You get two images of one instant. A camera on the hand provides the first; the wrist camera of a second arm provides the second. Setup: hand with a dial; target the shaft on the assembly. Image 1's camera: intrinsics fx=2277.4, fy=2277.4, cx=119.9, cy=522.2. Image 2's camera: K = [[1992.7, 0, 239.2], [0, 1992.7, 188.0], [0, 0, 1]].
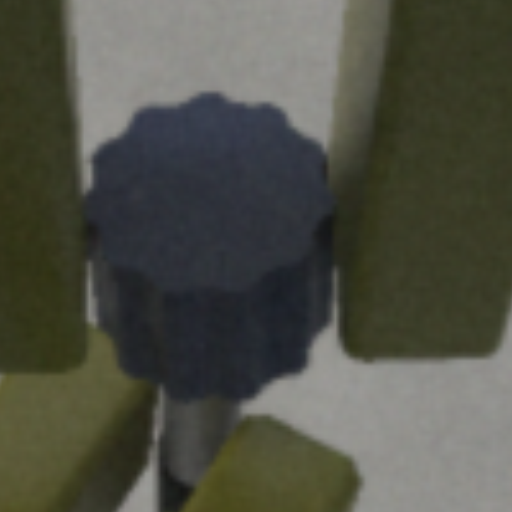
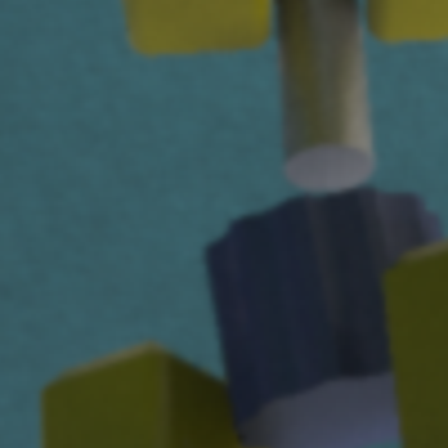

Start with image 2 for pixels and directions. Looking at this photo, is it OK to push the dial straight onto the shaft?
Not yet. Tilt the dial's rear end 7 deg left and 7 deg toward the camera, pivoting on its leading end. Shift the dial 1.3 mm right and 1.0 mm away from the camera. Then push it straight on.
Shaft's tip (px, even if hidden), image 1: (205, 328)
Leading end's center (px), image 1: (214, 305)
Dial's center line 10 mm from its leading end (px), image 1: (210, 237)
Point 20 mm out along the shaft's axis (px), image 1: (208, 224)
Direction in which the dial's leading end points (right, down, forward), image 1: [0.07, 0.49, 0.87]
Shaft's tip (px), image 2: (329, 168)
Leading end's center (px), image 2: (320, 239)
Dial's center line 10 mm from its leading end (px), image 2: (342, 346)
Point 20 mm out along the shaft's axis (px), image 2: (345, 371)
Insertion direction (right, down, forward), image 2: [-0.04, -0.86, 0.51]
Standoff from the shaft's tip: 7.7 mm
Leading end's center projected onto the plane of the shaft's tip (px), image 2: (315, 163)
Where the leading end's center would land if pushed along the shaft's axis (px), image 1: (212, 343)
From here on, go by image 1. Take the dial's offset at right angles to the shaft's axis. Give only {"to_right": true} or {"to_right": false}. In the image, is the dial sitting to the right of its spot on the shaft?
{"to_right": true}
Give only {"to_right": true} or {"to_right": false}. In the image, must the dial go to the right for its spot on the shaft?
{"to_right": false}
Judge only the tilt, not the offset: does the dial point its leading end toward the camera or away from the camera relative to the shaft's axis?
Toward
